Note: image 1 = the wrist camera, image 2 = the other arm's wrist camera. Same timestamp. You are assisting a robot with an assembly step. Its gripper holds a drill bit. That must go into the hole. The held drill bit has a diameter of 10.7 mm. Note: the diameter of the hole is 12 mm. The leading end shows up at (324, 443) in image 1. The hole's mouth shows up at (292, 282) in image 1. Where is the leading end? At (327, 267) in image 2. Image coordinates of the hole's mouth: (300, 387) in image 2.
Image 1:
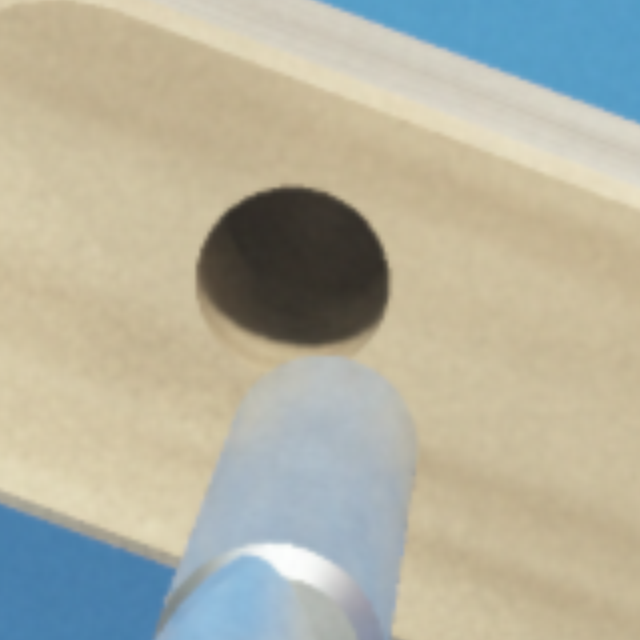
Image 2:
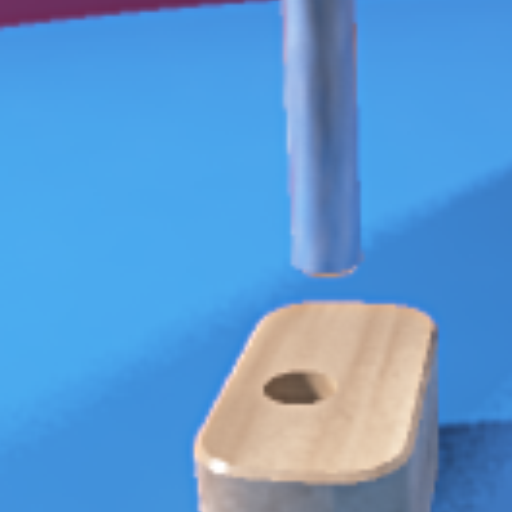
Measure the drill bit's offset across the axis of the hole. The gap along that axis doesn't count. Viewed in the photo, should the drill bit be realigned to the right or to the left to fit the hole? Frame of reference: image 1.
Left

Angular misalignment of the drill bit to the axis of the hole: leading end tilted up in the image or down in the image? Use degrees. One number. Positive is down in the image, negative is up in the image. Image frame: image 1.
0

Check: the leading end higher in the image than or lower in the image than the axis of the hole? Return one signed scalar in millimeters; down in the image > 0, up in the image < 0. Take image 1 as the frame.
+5.7

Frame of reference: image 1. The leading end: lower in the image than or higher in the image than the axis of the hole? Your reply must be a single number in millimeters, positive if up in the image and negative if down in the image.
-5.7

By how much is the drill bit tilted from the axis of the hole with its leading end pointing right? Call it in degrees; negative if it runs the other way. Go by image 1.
0
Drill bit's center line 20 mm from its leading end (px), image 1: (302, 530)
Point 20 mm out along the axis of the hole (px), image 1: (269, 349)
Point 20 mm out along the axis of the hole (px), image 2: (294, 271)
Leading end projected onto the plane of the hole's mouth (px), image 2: (331, 375)
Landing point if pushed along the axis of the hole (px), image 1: (342, 373)

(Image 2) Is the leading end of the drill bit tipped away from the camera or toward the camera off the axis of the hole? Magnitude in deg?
0°

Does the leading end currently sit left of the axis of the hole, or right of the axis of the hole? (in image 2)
Right

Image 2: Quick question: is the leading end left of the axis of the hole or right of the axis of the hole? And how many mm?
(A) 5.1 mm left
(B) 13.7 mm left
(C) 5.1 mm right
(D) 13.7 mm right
C
